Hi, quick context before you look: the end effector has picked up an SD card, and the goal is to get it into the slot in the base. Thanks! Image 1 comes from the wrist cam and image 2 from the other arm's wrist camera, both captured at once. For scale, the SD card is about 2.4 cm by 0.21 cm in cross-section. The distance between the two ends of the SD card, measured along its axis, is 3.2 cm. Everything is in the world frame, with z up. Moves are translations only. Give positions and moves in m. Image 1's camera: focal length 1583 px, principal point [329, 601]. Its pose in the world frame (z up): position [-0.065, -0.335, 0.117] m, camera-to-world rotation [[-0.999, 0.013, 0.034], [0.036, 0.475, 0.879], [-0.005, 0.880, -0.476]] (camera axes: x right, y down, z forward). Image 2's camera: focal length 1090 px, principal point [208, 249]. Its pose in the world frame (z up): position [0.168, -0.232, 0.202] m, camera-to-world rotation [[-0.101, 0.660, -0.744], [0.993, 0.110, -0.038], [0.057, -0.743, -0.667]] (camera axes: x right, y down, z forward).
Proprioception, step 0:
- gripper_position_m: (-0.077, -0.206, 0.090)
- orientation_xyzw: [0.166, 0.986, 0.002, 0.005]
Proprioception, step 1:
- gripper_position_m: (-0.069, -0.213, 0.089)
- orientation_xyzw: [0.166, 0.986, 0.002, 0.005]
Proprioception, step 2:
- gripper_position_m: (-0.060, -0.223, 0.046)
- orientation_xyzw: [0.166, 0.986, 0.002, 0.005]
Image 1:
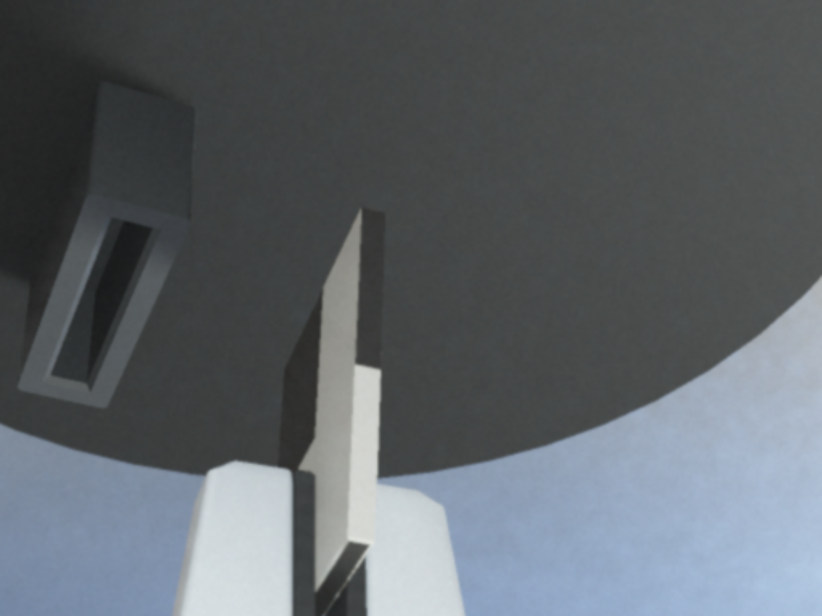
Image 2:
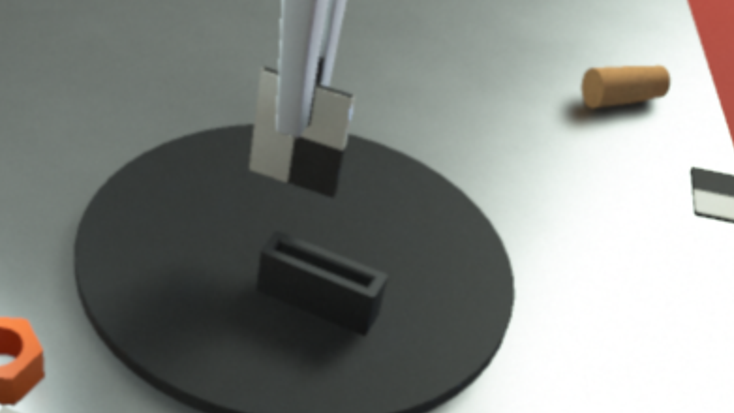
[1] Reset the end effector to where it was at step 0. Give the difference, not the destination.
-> (-0.017, 0.017, 0.044)
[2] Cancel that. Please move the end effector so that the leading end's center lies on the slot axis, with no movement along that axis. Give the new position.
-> (-0.037, -0.213, 0.046)
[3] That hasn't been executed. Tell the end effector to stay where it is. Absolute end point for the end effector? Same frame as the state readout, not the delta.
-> (-0.060, -0.223, 0.046)
